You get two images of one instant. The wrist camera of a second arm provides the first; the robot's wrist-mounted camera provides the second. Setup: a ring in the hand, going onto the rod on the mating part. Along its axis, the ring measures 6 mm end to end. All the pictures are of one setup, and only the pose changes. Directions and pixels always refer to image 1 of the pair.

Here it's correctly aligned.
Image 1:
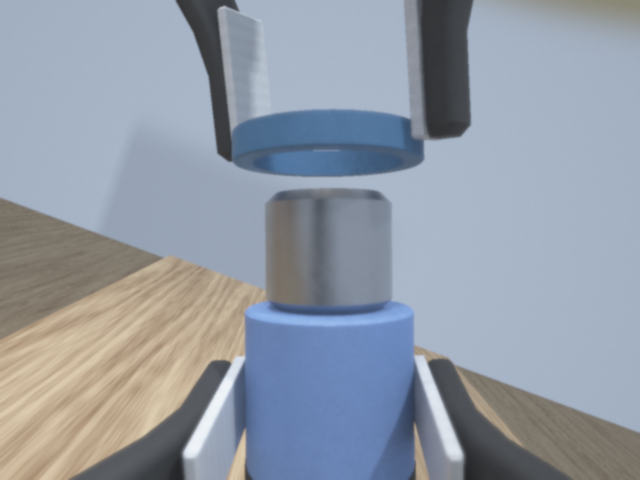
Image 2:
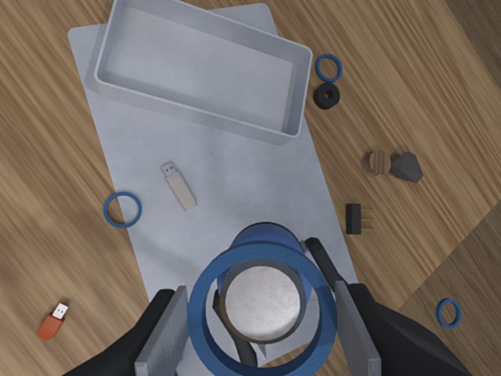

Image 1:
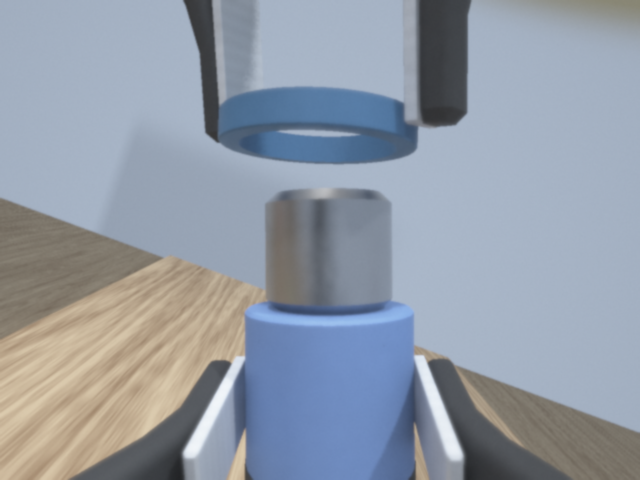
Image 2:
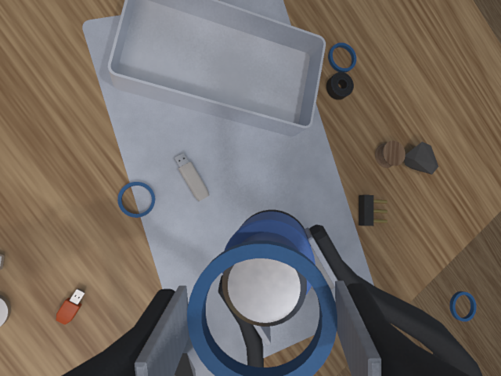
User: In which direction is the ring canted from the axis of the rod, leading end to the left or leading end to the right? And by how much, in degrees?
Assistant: left, 3 degrees
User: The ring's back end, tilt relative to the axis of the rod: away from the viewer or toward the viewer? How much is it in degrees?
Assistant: 0 degrees
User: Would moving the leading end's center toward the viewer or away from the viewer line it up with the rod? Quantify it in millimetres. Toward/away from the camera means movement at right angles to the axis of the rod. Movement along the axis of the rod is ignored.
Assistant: away, 3.2 mm
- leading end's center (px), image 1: (317, 148)
